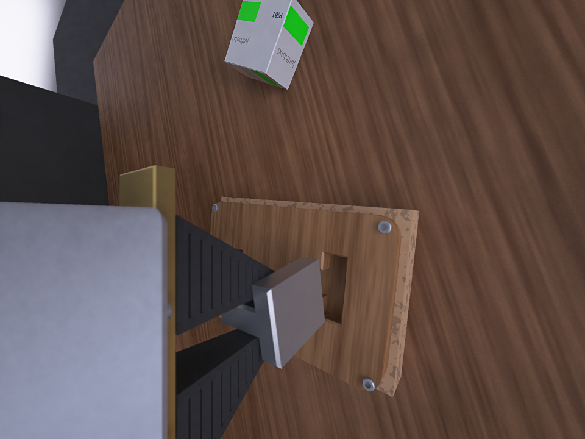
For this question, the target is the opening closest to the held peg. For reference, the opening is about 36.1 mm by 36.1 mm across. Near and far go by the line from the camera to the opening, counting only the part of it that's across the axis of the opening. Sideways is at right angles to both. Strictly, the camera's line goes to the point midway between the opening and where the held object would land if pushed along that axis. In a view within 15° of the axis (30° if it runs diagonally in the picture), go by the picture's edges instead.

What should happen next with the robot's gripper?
Tilt the held peg's tail end 9 degrees toward the top of the picture and 6 degrees nearer to the camera, pivoting on its leading end. Roll it 6 degrees clockwise, as seen from its tail end. Move the held peg 3 mm toward the bottom of the picture and 1 mm nearer to the camera. Then slide it straight in.
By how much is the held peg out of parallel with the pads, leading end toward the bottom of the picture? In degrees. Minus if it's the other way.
-11
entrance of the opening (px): (313, 283)
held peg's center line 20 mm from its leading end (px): (271, 301)
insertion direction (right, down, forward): [0.58, 0.00, 0.82]
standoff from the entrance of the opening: 14 mm
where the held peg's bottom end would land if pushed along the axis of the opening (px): (309, 279)
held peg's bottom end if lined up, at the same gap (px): (299, 288)
